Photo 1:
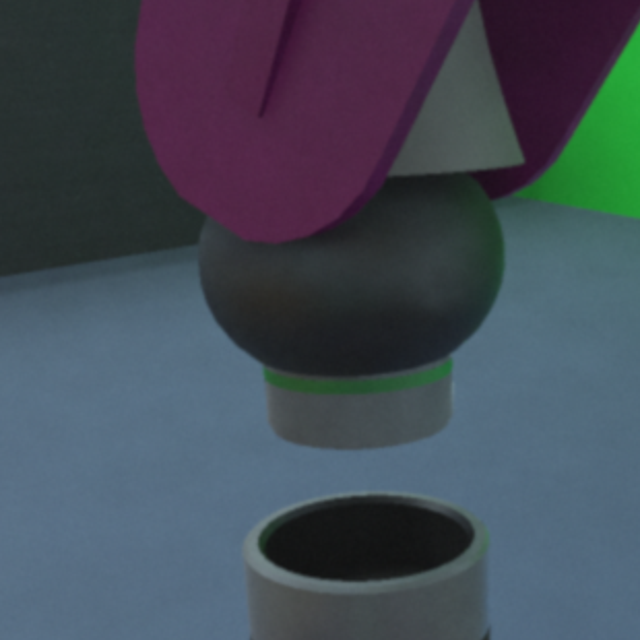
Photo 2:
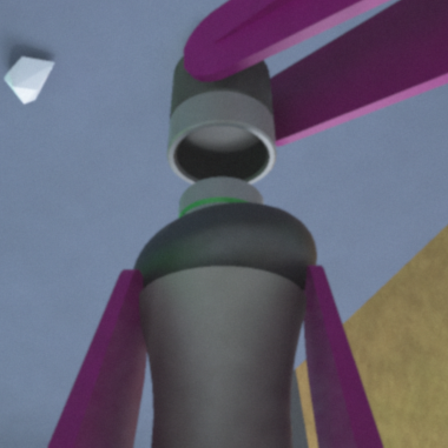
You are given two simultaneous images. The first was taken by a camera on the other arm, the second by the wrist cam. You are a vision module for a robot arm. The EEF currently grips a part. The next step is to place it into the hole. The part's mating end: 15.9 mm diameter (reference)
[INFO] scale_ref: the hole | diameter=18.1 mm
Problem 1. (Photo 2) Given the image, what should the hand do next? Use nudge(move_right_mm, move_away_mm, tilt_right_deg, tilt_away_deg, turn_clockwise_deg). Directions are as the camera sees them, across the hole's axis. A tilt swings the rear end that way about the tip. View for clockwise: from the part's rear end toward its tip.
nudge(0.0, 0.0, 0, 0, 0)
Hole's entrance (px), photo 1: [366, 533]
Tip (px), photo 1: [361, 421]
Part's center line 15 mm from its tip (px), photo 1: [352, 245]
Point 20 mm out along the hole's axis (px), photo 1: [355, 311]
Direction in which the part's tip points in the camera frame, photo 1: [0.04, 0.96, 0.29]
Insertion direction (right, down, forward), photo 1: [0.04, 0.96, 0.29]
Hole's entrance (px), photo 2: [221, 158]
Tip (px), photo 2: [221, 201]
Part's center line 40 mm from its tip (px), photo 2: [222, 434]
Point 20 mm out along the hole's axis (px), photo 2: [221, 246]
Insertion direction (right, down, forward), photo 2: [-0.01, -0.75, 0.67]
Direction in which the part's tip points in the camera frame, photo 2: [-0.01, -0.75, 0.66]
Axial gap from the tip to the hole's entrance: 10.4 mm
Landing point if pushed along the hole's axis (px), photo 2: [221, 158]
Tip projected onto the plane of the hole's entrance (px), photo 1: [366, 533]

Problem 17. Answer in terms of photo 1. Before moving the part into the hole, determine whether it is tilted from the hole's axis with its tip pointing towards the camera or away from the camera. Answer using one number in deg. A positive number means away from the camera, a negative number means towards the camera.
0
